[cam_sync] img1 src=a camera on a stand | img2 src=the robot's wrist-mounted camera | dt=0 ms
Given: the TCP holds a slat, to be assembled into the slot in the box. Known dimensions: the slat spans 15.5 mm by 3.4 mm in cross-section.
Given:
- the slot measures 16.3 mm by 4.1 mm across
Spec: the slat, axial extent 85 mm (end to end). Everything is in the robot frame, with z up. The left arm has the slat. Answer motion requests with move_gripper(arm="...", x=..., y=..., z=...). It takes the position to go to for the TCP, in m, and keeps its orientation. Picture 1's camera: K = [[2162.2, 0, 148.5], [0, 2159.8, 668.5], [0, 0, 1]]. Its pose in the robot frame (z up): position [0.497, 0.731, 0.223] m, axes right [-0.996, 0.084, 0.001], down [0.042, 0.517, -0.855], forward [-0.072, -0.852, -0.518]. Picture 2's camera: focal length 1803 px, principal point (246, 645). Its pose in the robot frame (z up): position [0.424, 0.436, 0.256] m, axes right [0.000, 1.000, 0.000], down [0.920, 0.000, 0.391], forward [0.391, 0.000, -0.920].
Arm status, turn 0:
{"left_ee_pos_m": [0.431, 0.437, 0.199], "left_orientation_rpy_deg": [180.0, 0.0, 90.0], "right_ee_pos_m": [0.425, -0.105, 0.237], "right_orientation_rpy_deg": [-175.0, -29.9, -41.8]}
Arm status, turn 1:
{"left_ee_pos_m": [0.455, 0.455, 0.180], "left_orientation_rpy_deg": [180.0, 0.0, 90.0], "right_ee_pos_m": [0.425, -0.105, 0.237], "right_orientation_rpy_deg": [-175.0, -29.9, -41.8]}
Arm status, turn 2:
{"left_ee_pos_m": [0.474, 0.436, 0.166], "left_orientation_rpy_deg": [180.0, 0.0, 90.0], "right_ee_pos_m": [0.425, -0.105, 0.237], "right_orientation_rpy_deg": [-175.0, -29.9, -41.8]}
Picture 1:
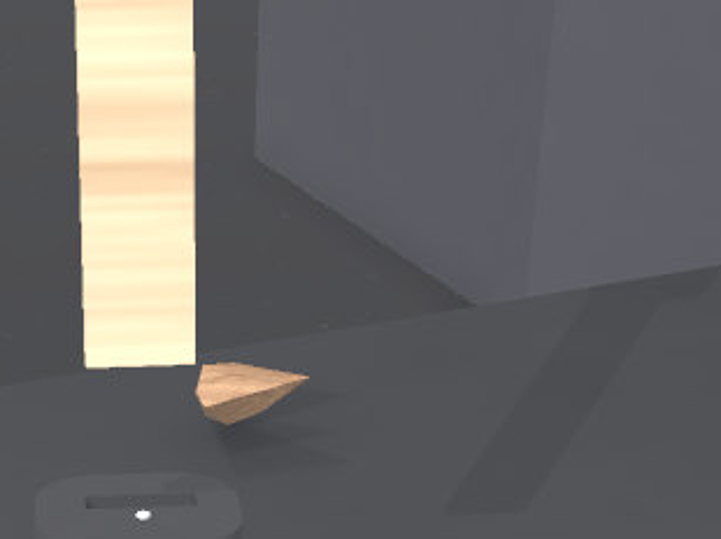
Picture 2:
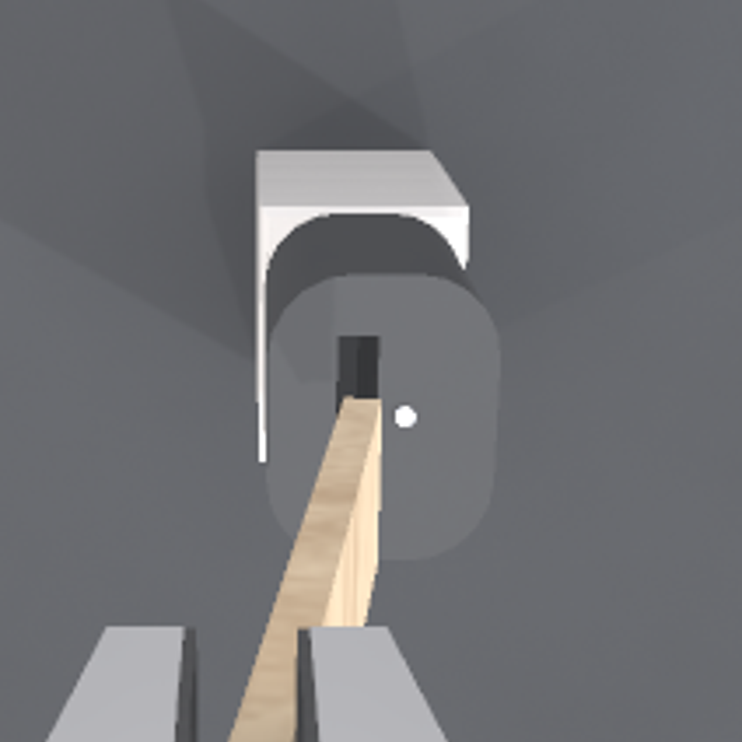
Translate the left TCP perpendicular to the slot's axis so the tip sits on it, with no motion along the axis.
move_gripper(arm="left", x=0.474, y=0.437, z=0.166)
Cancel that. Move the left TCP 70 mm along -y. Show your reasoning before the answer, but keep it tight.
Now at [0.474, 0.436, 0.166]
Move by [0.000, -0.070, 0.000]
x: 0.474 + 0.000 = 0.474
y: 0.436 - 0.070 = 0.366
z: 0.166 + 0.000 = 0.166
Answer: move_gripper(arm="left", x=0.474, y=0.366, z=0.166)
